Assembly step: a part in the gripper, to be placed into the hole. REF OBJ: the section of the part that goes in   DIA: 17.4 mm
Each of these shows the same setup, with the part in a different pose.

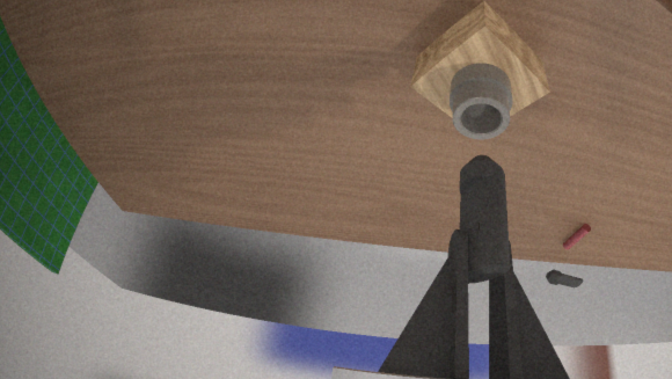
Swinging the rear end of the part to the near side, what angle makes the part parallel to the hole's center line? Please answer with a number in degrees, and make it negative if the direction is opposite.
0.0
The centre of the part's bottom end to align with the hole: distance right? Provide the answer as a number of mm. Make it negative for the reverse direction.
0
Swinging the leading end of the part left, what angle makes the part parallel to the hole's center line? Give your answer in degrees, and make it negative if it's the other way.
0.0
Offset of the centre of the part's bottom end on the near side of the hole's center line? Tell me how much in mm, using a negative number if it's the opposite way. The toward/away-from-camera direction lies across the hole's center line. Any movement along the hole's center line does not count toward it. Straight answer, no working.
0

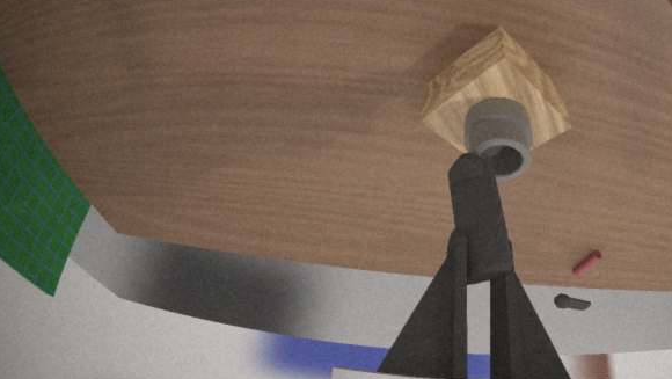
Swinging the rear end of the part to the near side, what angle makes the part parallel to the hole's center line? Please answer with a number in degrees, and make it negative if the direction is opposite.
4.4
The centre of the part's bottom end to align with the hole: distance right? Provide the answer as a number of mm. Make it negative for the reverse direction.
13
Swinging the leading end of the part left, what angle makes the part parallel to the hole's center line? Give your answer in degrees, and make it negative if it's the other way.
-7.6
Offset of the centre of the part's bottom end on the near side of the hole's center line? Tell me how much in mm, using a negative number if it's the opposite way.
4

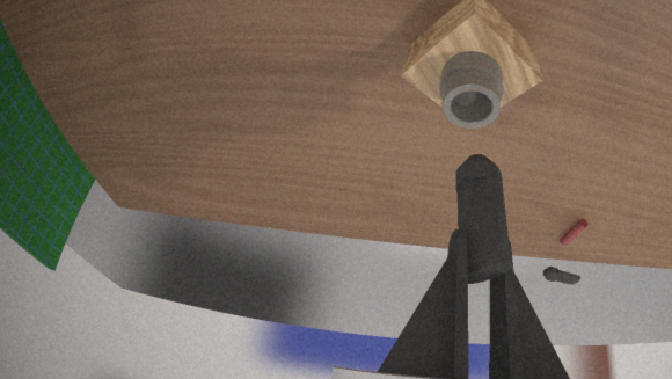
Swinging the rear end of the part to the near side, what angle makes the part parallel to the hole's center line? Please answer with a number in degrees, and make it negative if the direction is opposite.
1.0
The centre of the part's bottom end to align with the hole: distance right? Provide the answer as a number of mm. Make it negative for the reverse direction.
-3
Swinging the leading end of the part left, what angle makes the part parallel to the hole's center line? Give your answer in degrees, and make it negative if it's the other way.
-2.7
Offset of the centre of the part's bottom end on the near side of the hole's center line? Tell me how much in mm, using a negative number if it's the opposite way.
-5

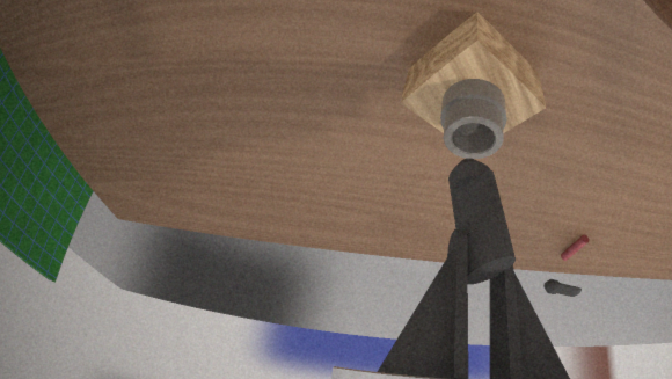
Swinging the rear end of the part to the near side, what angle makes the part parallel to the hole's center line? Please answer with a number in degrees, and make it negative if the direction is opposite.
-4.1
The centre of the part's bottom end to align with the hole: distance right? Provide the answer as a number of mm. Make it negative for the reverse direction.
2
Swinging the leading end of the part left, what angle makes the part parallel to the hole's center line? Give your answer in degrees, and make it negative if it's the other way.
-8.8
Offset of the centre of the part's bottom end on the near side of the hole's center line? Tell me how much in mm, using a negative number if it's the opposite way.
-1

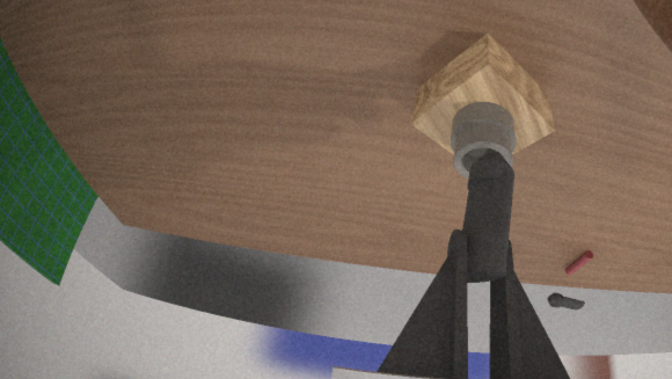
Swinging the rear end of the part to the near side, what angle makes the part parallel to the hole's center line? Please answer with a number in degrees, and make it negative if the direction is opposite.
5.6
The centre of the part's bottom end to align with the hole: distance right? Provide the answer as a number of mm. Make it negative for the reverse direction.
-4
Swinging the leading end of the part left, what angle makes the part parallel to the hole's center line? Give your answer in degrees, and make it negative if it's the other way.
6.6
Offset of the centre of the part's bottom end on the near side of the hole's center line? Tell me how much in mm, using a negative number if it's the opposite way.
11

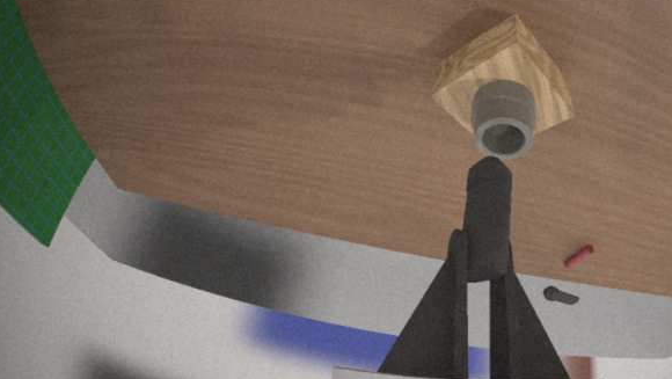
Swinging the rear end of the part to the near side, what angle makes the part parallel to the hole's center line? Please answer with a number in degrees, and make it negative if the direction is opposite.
0.1
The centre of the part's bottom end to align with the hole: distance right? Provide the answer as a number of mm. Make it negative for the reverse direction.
5
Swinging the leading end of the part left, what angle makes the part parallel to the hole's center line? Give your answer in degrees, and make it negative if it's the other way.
1.8
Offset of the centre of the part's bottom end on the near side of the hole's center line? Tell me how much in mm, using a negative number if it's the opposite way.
0
